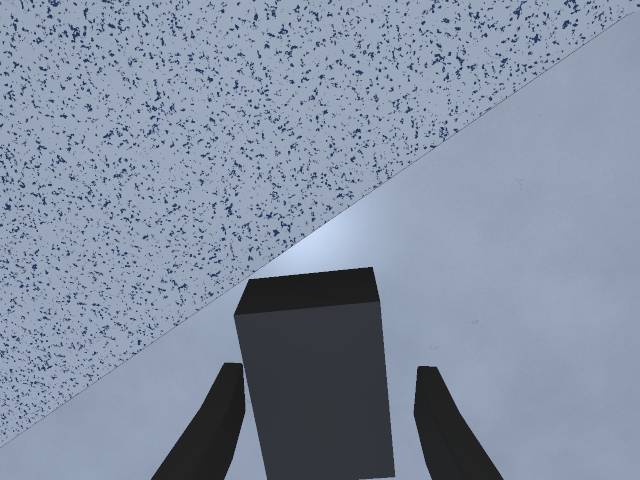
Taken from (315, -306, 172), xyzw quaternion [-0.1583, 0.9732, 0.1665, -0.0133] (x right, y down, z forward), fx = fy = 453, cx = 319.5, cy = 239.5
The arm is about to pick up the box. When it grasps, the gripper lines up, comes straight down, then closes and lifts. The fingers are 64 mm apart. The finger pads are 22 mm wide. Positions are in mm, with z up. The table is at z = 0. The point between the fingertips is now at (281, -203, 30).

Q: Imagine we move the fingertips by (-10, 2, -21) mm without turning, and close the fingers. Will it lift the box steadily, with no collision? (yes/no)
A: no

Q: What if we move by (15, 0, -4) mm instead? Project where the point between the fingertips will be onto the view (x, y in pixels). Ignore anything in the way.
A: (292, 372)

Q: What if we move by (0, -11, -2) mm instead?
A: (338, 363)
